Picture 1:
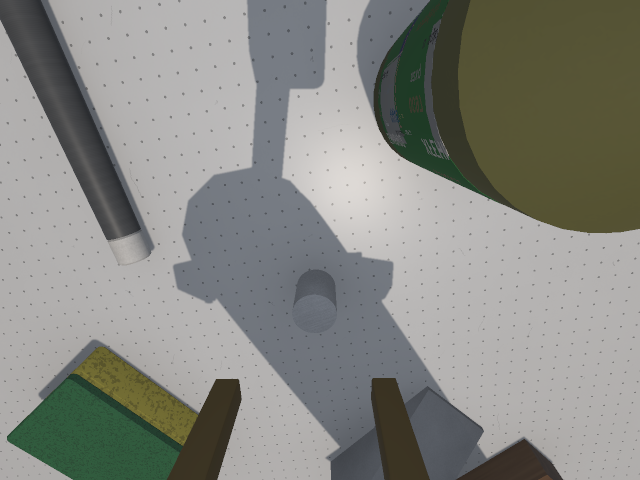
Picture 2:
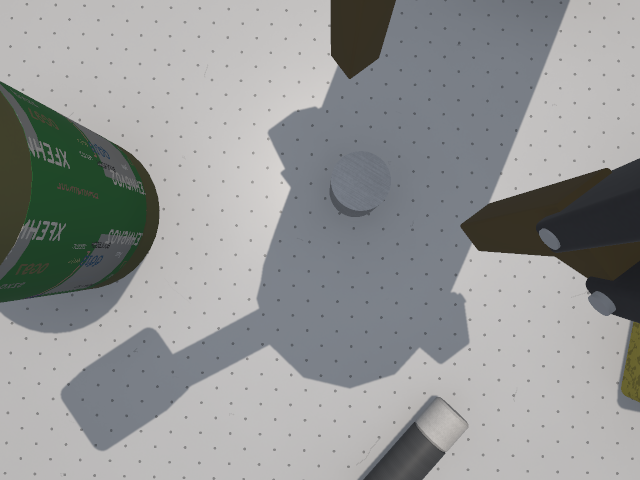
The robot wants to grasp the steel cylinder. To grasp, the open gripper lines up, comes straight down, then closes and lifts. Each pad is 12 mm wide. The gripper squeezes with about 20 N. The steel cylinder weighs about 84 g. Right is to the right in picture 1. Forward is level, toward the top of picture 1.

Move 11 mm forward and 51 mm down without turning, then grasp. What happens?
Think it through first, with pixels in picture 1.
Open fingertips: (262, 303) and (360, 302)
Their height above the table: 8 mm
Way in: clear.
The fingers overlap it by 20 mm from their tips.
Width at the pads: 21 mm
Once gripped, the pads press on it about 5° from head-on.
Weight: about 84 g
Center of mass: (315, 299), 6 mm horizontally from the middle of where it's gripped
The pads can hold that.
Answer: It's held firmly, and lifts cleanly.

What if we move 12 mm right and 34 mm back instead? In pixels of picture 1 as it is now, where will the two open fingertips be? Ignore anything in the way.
(272, 447) and (392, 447)

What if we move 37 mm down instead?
(257, 335) and (361, 334)

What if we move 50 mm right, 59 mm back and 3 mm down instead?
(353, 479) and (465, 479)

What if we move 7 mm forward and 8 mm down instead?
(243, 362) and (369, 362)

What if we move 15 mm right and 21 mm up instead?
(268, 437) and (422, 436)

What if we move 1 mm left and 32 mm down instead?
(254, 340) and (361, 340)

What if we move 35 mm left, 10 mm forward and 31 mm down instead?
(185, 325) and (294, 324)

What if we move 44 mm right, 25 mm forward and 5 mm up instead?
(347, 350) and (494, 349)
